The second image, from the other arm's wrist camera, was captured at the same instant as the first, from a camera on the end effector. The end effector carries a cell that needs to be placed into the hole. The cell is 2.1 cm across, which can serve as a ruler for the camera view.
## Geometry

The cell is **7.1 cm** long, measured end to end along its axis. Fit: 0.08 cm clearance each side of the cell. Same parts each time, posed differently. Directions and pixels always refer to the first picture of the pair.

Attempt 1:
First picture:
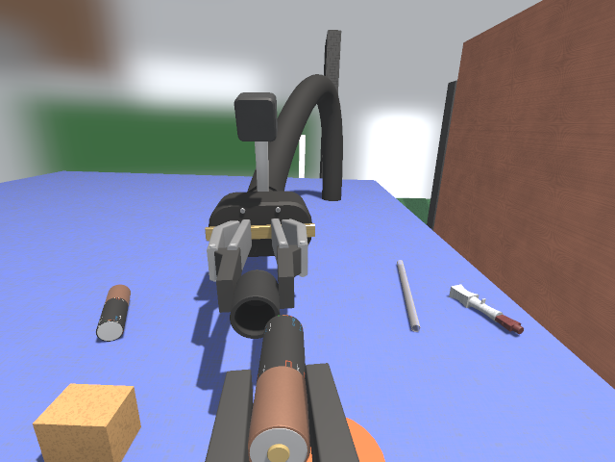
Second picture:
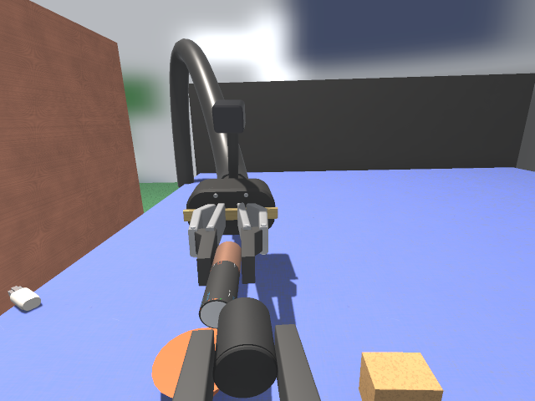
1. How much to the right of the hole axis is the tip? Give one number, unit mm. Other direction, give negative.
15.7
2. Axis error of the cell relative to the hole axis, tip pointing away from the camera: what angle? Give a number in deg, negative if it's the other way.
3
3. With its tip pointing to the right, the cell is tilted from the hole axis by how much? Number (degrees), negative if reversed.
4
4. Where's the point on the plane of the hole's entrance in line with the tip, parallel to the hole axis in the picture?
(283, 322)
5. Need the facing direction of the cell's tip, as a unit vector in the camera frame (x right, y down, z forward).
[-0.05, -0.26, 0.96]

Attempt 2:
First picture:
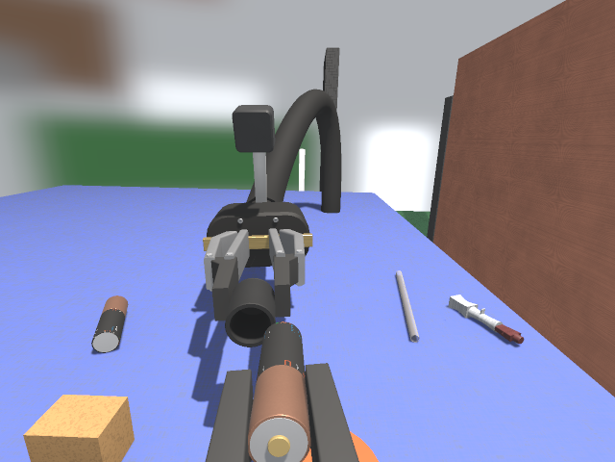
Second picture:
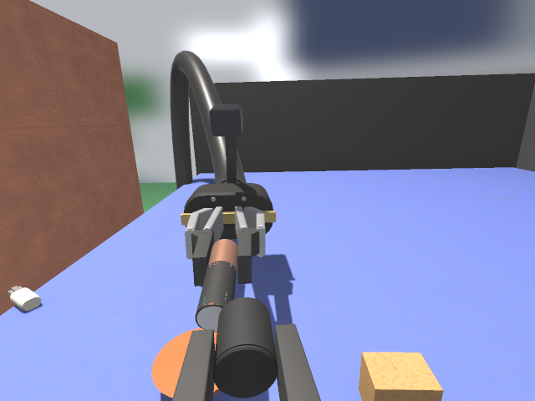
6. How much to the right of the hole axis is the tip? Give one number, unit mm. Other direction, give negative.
17.6
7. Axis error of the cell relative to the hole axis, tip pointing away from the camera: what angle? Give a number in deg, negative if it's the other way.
7
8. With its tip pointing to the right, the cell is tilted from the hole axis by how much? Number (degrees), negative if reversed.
3
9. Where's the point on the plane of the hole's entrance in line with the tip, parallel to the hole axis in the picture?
(282, 331)
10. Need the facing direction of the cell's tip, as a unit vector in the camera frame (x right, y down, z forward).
[-0.06, -0.15, 0.99]

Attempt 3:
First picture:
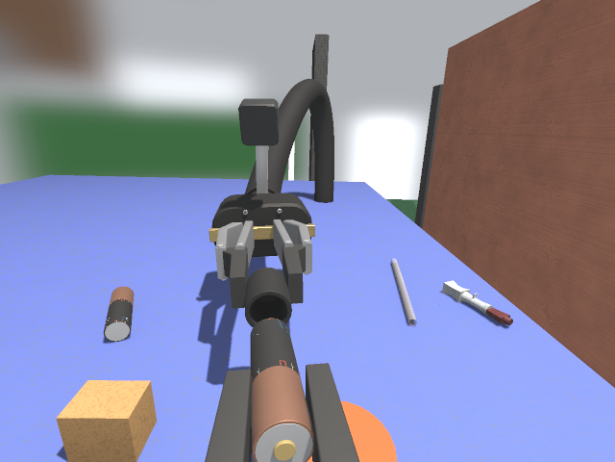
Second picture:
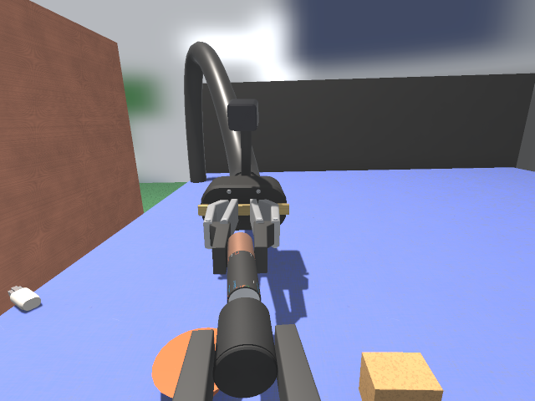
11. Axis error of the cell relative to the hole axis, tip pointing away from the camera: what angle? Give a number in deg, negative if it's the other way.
5
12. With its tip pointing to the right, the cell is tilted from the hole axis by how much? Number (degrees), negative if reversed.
-2
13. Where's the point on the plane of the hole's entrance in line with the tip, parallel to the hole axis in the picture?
(268, 316)
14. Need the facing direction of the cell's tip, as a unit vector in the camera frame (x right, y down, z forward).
[-0.18, -0.21, 0.96]
